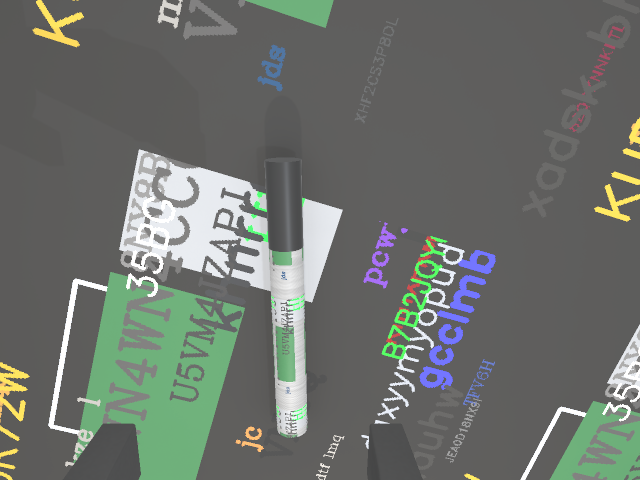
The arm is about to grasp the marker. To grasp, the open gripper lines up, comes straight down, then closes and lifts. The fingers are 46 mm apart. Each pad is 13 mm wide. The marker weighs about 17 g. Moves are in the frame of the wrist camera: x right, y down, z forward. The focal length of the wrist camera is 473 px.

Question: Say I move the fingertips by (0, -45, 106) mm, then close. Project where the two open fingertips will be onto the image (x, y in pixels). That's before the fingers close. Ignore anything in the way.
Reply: (234, 232) and (343, 233)

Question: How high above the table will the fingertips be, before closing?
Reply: 24 mm

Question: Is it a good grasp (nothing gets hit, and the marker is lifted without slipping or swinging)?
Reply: No
